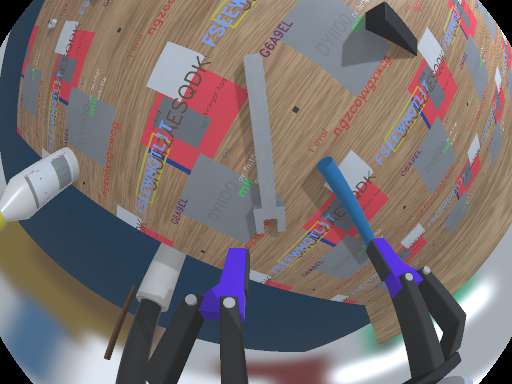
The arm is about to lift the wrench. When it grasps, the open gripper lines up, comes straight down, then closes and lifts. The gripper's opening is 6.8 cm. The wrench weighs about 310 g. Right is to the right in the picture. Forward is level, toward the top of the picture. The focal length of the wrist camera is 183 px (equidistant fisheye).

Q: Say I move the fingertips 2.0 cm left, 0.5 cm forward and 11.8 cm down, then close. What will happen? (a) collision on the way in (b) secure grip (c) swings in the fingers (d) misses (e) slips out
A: b

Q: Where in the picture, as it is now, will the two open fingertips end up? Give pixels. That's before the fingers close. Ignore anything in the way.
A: (233, 163) and (297, 163)

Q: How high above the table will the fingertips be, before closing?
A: 0.6 cm
